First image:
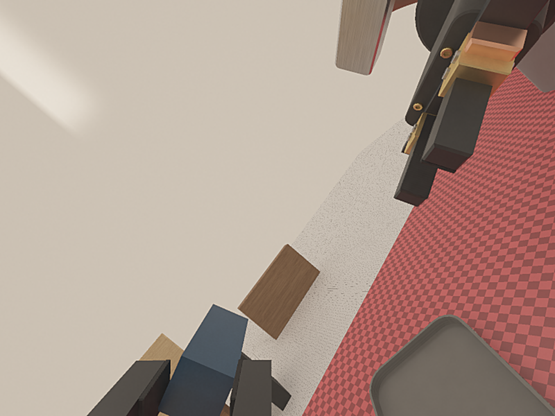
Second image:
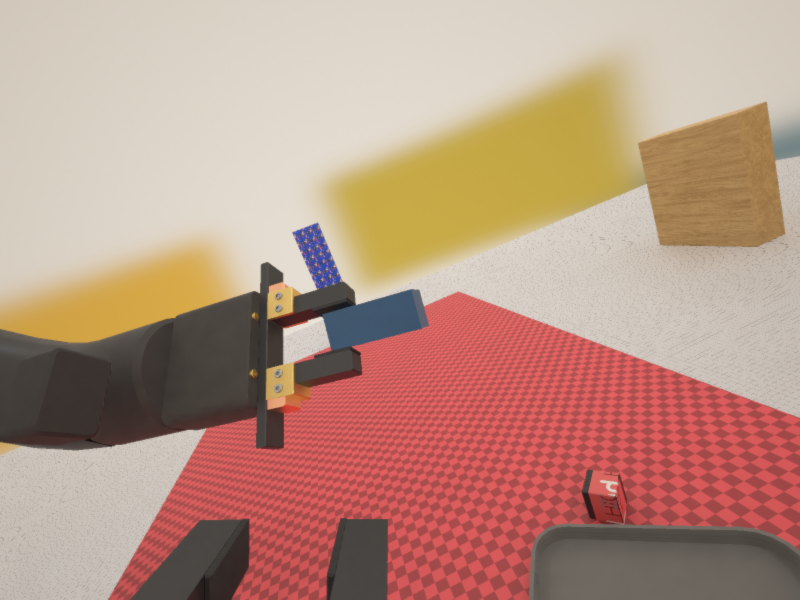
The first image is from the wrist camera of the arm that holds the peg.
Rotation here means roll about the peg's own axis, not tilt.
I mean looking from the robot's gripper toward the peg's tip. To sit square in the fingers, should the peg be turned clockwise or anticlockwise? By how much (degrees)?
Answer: anticlockwise, 23°
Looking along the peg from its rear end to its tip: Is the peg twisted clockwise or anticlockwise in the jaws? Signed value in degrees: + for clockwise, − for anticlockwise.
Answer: 23
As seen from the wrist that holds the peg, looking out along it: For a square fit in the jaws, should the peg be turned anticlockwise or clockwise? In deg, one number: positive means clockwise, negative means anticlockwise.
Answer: -23
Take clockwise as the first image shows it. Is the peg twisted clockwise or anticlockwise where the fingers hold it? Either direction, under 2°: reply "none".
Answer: clockwise
